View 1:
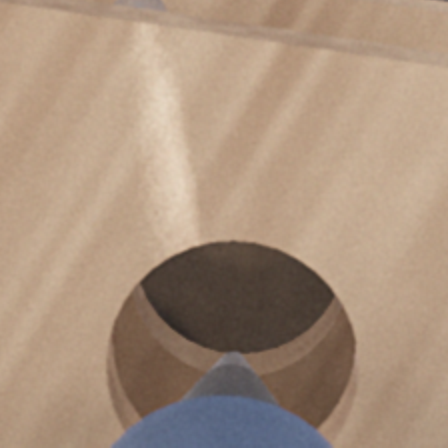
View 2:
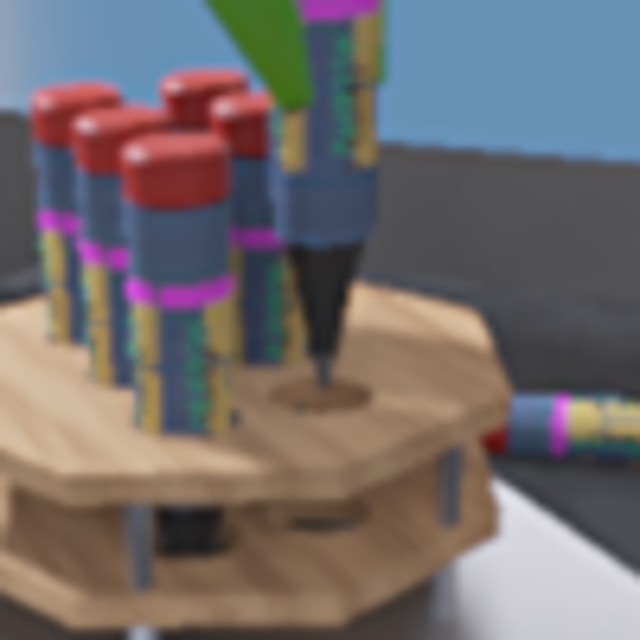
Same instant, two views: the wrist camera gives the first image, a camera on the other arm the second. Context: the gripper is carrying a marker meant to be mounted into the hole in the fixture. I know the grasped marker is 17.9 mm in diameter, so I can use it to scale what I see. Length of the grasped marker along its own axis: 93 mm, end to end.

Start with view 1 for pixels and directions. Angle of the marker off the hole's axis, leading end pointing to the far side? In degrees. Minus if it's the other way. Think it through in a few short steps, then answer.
If it were straight, the marker would be seen about 20° from end-on
It's seen about 20° from end-on
Its tail end leans 20 - 20 = 0°
Answer: 0
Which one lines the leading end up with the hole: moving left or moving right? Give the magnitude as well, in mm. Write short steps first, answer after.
Leading end at (233, 363), hole at (232, 366)
Gap along the axis ≈ 1.2 mm
Pushed straight in, it lands at (233, 357)
Its miss has a component of 0.4 px right
Scale that way ≈ 13.03 px/mm
Offset = 0.4 / 13.03 = 0.0 mm
Answer: 0.0 mm
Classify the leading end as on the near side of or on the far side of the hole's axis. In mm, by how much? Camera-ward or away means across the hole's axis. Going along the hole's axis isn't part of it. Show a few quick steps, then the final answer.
View 1: leading end at (233, 363), hole at (232, 366)
View 2: leading end at (324, 390), hole at (321, 395)
Let g be the gap along the axis, d the offset away from view 1's camera, and s the offset to the right in view 1
s ≈ 0.0 mm
In view 1 it looks -0.2 mm out along the axis: 0.35 g + 0.94 d = -0.2
In view 2 it looks 0.9 mm out along the axis: 0.93 g + 0.22 d - 0.28 s = 0.9
Solving: g = 1.1 mm, d = -0.6 mm
Answer: near side, 0.6 mm
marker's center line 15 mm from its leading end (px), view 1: (228, 442)
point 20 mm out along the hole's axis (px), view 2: (321, 290)
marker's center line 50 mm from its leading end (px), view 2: (325, 114)
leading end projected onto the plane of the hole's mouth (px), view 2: (324, 396)
